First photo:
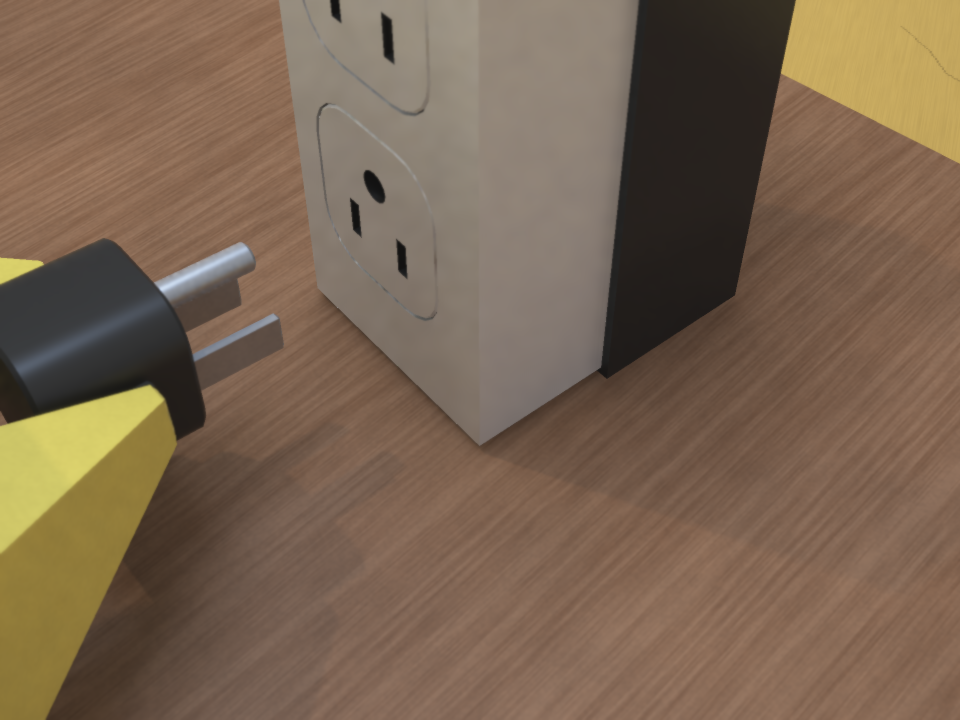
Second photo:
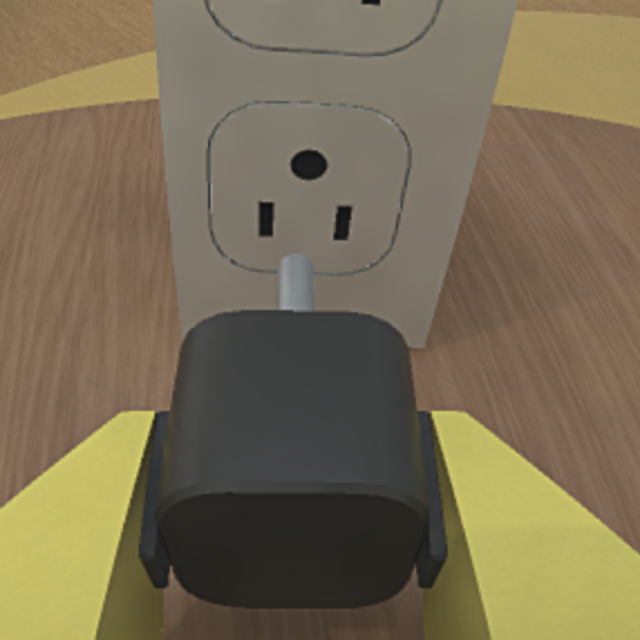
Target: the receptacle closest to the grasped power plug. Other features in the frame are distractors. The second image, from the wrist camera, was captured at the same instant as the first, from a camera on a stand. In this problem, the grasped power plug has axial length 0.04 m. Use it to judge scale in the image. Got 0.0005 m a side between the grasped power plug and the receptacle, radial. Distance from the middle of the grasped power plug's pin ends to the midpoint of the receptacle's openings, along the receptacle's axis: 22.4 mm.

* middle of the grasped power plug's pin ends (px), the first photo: (254, 283)
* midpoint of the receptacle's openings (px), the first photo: (376, 214)
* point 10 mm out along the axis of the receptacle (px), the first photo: (325, 242)
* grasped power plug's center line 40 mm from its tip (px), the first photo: (12, 403)
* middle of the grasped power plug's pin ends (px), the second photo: (295, 298)
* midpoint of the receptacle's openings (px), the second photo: (306, 195)
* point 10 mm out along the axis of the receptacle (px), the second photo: (307, 231)
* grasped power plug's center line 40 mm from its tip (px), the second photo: (292, 559)
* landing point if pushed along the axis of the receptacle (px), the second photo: (295, 208)
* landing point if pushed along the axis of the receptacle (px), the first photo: (371, 221)

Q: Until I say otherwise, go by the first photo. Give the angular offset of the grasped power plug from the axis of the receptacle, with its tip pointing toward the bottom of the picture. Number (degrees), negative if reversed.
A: +2

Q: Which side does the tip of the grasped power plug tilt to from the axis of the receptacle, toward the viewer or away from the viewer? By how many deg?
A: away, 1 degree

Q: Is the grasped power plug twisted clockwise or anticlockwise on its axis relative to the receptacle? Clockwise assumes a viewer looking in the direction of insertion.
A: anticlockwise

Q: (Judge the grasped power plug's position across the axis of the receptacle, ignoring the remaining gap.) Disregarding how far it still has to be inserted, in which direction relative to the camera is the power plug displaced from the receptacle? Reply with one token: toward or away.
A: away

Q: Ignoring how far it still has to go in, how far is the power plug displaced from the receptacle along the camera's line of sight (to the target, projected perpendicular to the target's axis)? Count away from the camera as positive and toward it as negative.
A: +3.1 mm

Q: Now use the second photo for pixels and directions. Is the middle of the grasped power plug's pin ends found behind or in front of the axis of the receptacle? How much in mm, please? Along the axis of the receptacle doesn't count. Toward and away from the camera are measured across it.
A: behind, 2.5 mm

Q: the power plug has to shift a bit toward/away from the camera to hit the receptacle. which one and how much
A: toward, 2.5 mm
